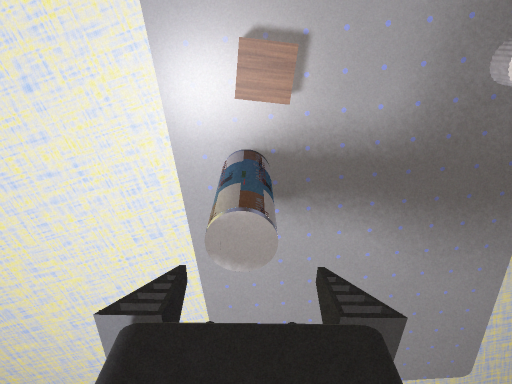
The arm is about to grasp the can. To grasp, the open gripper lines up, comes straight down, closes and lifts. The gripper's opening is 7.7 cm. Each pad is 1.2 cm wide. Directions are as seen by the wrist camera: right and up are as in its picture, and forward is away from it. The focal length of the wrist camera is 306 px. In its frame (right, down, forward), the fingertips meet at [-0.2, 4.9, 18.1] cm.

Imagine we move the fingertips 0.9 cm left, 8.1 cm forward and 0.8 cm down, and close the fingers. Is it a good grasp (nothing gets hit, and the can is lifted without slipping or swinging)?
No.

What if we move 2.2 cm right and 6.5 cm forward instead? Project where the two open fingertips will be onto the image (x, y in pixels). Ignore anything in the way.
[232, 251] and [327, 252]

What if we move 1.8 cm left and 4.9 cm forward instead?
[177, 255] and [279, 257]

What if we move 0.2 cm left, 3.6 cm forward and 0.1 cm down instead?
[195, 261] and [303, 262]

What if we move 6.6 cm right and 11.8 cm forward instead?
[281, 241] and [360, 242]

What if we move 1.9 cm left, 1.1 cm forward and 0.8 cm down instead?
[160, 281] and [282, 283]

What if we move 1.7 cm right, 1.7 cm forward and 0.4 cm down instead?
[219, 272] and [337, 274]

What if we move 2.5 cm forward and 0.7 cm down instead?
[195, 274] and [309, 275]

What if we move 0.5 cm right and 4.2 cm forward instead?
[207, 257] and [312, 259]
